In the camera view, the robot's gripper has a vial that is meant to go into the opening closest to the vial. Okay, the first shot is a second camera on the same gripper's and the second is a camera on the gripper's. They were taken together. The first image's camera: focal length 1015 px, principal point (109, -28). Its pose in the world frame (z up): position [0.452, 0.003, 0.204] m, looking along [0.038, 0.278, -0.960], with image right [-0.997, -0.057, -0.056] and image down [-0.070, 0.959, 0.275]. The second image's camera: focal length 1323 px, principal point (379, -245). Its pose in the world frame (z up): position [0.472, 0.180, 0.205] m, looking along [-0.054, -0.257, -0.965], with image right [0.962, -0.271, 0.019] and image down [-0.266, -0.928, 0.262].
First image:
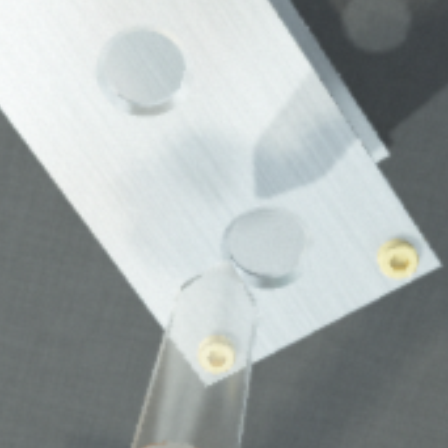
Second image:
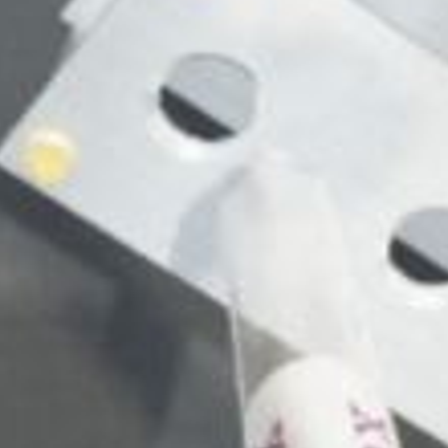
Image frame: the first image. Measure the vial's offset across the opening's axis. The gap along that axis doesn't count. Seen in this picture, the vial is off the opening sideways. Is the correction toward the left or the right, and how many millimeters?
Toward the right, 7.6 mm

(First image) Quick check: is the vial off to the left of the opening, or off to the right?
It's off to the left.

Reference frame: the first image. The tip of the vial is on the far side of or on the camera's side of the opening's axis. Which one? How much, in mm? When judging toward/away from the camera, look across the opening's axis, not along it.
4.5 mm to the camera's side

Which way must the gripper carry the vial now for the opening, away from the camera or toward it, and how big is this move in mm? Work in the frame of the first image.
Away from the camera, 4.5 mm.

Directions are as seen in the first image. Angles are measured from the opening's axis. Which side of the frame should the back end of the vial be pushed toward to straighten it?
Right

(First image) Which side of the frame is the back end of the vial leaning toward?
Left
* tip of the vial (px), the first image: (224, 269)
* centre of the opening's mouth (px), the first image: (267, 248)
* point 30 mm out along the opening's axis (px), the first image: (286, 358)
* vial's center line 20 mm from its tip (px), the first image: (208, 345)
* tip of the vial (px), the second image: (265, 160)
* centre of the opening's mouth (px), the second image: (206, 107)
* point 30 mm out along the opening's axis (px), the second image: (177, 246)
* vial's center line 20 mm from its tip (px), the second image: (282, 250)
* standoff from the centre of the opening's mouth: 12.3 mm
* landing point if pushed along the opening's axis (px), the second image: (271, 109)
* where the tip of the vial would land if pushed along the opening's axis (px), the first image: (221, 230)

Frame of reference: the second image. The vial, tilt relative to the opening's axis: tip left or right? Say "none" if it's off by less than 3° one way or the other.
left

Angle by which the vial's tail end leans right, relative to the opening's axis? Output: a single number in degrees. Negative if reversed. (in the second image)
8
